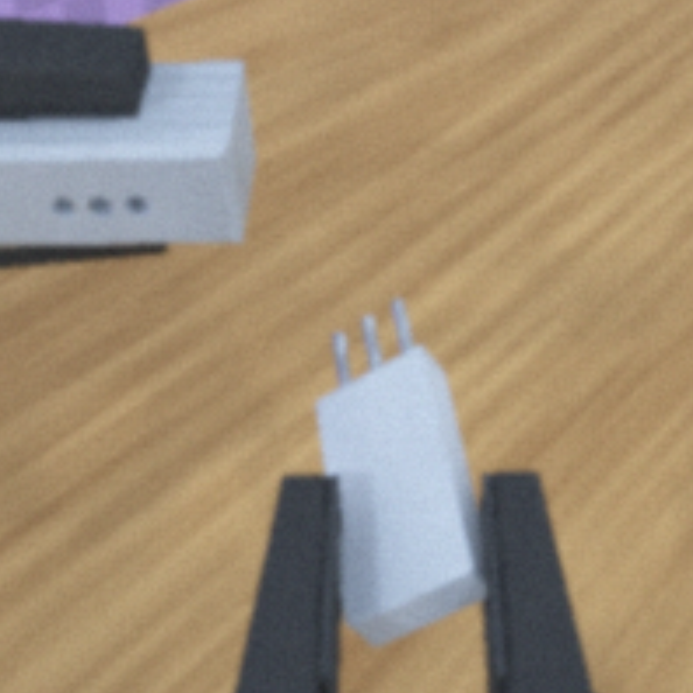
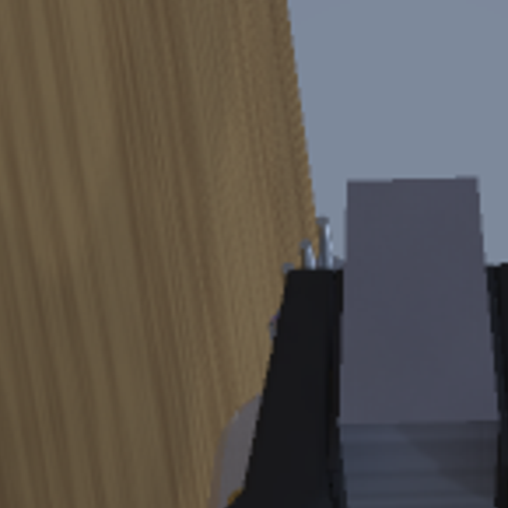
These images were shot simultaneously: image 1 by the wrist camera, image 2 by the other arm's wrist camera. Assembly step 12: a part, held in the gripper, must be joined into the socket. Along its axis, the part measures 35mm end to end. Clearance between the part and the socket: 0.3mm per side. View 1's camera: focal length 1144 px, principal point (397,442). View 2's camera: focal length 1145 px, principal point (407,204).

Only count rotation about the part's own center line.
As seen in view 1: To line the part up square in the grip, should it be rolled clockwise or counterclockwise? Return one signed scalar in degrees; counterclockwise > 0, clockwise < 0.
-29
